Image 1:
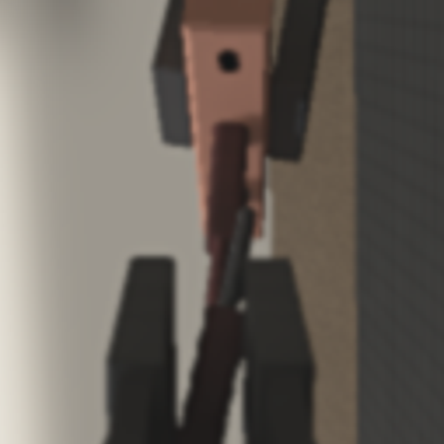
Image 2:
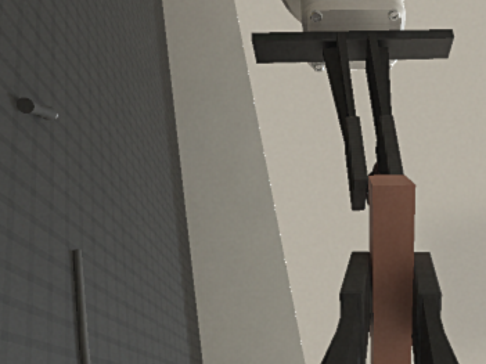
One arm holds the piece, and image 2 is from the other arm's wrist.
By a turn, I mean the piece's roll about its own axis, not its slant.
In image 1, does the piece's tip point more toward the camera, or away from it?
away

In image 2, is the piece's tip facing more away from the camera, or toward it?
toward

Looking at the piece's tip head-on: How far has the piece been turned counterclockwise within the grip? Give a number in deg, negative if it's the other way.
1
